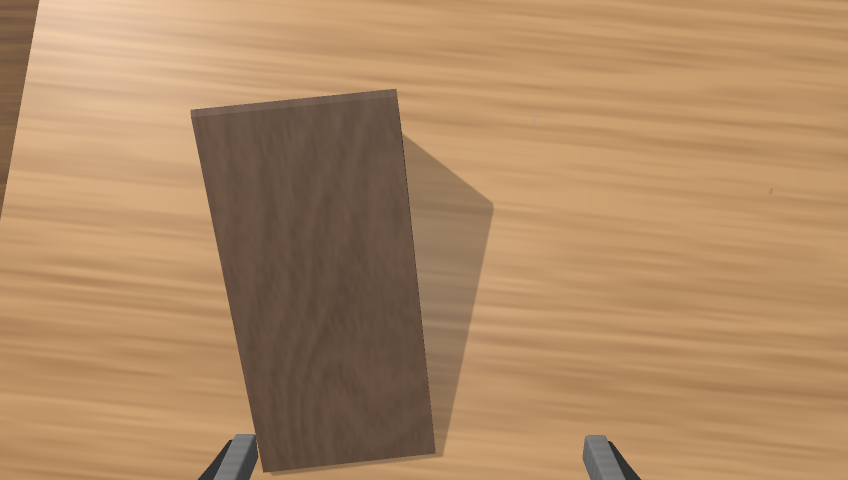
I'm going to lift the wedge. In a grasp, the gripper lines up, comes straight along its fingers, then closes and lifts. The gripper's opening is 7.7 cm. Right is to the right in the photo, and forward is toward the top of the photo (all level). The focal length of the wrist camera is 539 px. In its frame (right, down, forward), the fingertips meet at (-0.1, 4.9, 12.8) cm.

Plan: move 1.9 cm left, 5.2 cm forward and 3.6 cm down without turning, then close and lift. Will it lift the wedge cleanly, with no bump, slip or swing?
Yes.
